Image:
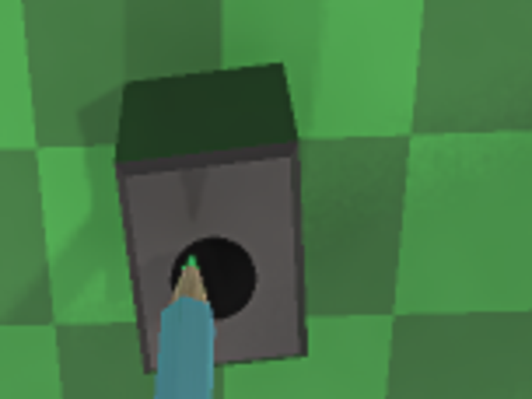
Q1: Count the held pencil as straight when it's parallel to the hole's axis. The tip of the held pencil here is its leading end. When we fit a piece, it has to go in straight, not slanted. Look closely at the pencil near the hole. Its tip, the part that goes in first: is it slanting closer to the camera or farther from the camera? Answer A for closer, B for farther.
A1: A
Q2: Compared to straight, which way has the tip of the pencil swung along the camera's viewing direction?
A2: Toward the camera
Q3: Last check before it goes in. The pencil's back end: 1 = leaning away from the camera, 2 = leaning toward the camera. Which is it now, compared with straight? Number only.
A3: 1
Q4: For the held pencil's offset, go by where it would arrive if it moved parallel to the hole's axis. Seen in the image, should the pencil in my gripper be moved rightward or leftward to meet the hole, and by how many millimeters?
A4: Rightward, 3.4 mm
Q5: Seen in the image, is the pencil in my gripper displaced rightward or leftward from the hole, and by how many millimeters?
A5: Leftward, 3.4 mm
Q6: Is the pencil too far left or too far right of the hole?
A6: left
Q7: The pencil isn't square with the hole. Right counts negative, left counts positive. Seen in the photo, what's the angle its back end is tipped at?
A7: 2°
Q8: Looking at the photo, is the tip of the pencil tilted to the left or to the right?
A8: To the right.
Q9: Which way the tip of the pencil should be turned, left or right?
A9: It should be turned to the left.
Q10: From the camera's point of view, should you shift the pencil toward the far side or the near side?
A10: The far side
